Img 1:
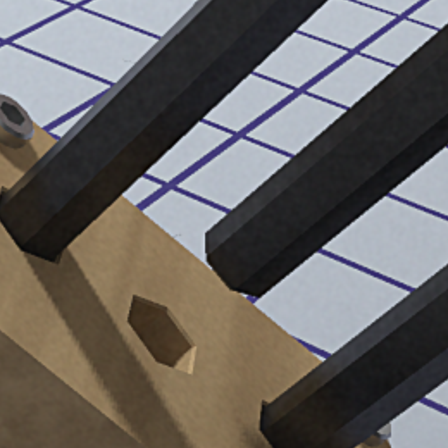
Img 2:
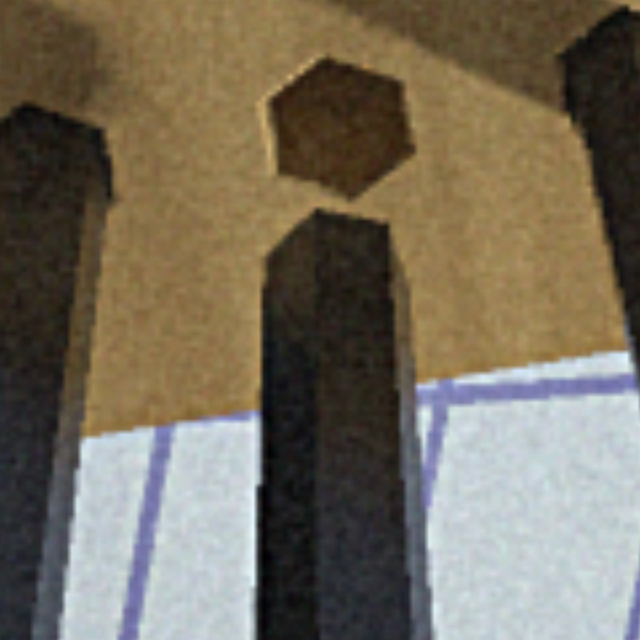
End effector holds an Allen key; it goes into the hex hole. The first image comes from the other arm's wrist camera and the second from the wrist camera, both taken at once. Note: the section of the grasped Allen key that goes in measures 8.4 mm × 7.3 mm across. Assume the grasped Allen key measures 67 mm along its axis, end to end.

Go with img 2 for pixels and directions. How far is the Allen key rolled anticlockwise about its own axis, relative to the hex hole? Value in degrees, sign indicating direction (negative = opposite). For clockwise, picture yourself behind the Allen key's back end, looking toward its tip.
7.2

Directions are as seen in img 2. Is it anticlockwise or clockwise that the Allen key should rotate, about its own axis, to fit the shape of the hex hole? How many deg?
clockwise, 7.2 degrees

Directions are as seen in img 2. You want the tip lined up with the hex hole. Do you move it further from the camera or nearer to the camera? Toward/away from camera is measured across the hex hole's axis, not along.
nearer

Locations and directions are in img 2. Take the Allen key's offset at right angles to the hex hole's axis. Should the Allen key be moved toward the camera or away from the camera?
toward the camera

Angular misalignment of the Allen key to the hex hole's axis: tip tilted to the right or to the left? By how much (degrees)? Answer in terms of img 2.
right, 0.7 degrees

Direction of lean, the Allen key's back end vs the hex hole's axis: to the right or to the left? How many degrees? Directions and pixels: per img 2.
left, 0.7 degrees

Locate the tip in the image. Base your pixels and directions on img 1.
[229, 268]

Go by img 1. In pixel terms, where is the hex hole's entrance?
[162, 333]

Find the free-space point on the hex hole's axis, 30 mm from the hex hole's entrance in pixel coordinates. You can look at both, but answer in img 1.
[382, 145]

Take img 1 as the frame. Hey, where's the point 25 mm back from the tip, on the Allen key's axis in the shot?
[417, 109]

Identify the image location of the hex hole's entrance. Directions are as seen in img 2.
[337, 128]

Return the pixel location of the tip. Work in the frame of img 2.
[336, 267]

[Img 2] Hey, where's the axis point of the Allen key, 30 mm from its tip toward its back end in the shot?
[343, 589]

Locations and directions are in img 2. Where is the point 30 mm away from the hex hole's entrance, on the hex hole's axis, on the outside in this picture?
[351, 407]

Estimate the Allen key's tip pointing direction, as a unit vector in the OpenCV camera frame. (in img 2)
[-0.06, -0.36, 0.93]

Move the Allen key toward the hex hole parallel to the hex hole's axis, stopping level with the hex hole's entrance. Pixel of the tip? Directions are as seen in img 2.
[333, 198]

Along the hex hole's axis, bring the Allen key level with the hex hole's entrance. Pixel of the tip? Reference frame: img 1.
[174, 315]

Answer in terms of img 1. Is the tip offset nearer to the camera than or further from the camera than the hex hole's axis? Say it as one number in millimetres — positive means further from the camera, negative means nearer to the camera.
5

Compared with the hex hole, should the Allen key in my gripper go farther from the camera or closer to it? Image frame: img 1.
It should go closer to the camera.

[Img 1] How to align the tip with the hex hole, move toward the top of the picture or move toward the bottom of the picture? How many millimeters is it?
down, 1 mm

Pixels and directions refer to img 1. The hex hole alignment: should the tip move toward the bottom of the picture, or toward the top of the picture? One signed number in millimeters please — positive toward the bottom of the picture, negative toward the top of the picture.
1
